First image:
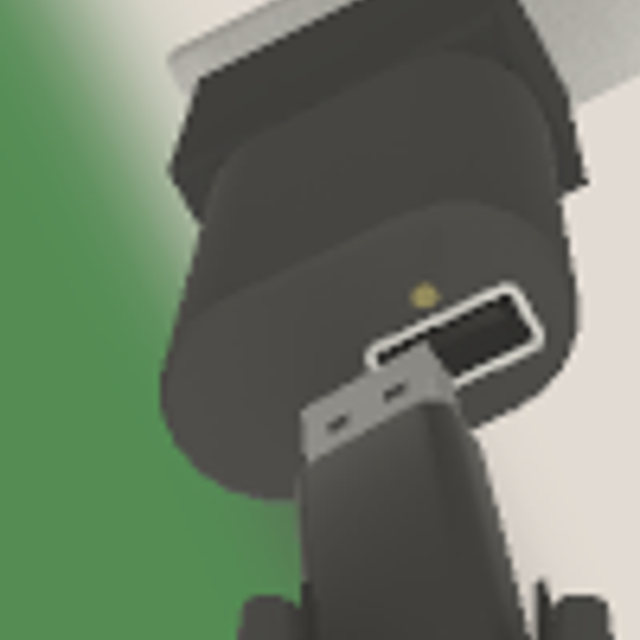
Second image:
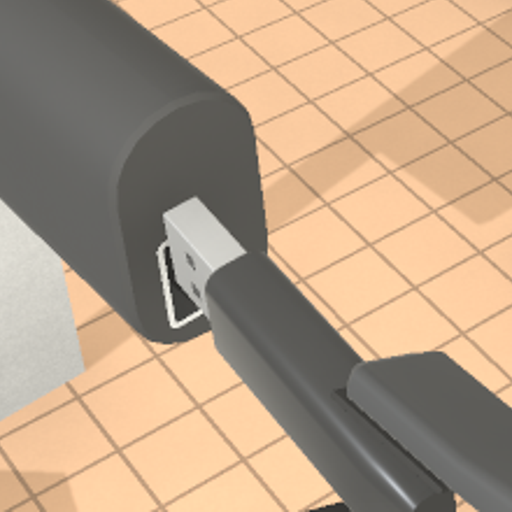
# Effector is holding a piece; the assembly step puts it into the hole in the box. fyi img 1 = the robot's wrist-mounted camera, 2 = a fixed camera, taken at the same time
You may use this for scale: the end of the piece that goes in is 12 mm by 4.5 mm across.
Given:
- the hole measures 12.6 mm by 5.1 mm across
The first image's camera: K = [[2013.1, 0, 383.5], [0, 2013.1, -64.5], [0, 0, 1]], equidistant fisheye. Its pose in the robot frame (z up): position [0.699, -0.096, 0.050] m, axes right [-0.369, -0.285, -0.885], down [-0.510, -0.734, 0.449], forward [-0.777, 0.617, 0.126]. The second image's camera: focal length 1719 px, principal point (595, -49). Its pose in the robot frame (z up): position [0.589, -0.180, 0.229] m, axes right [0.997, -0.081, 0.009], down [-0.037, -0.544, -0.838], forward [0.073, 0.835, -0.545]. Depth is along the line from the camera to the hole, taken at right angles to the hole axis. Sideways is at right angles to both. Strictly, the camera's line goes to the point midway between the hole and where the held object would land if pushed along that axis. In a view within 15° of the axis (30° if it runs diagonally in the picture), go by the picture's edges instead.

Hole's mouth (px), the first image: (454, 347)
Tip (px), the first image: (376, 395)
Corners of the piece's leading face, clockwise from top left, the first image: (299, 409), (425, 339), (452, 379), (328, 449)
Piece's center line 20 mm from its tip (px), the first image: (397, 522)
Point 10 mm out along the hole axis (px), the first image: (456, 402)
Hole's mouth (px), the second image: (187, 276)
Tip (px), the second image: (185, 238)
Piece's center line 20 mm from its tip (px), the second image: (276, 342)
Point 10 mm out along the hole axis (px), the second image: (234, 319)
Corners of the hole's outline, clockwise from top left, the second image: (162, 247), (198, 227), (210, 303), (175, 324)
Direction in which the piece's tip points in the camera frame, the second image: [-0.65, -0.48, 0.59]
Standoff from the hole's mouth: 1.6 mm
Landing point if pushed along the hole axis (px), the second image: (178, 231)
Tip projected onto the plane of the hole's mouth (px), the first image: (376, 386)

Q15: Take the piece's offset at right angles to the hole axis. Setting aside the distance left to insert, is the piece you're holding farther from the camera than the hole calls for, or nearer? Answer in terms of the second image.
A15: Nearer

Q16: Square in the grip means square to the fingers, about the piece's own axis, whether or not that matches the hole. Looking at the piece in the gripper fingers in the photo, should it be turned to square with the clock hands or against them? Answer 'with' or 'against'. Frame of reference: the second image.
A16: with

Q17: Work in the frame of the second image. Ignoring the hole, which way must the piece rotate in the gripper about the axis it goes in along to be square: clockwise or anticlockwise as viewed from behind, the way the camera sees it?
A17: clockwise

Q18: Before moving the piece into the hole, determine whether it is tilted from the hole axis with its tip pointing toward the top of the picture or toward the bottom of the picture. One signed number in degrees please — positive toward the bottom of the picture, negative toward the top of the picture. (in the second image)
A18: -5.4

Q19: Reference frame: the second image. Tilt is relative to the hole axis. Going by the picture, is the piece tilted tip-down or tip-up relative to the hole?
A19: tip-up
